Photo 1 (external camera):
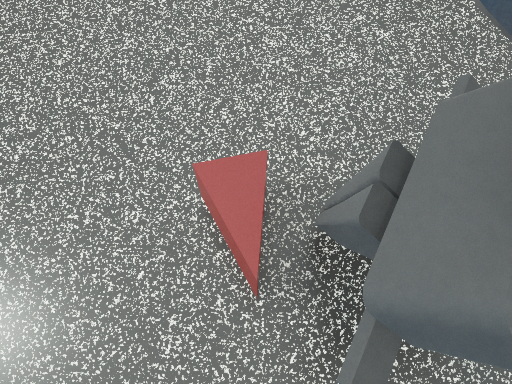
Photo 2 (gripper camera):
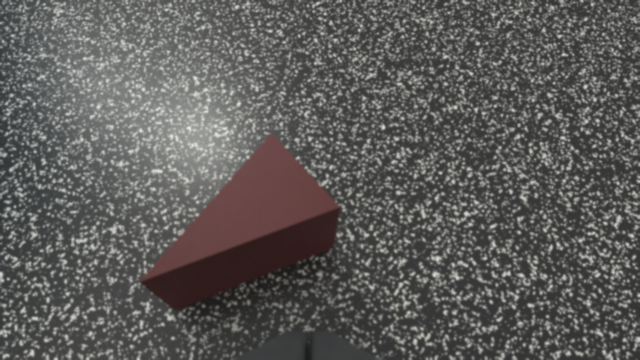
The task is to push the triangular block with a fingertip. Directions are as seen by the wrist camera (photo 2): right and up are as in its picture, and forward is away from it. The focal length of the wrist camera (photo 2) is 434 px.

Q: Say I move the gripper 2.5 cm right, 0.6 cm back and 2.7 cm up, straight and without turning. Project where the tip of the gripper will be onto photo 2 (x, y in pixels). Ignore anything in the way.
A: (401, 269)

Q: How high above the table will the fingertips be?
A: 3.1 cm

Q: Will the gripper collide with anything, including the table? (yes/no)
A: no

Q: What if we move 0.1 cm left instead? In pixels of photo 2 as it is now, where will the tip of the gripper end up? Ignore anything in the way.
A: (306, 359)

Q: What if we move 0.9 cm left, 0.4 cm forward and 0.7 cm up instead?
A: (279, 329)

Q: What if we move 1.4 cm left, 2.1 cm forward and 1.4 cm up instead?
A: (268, 291)
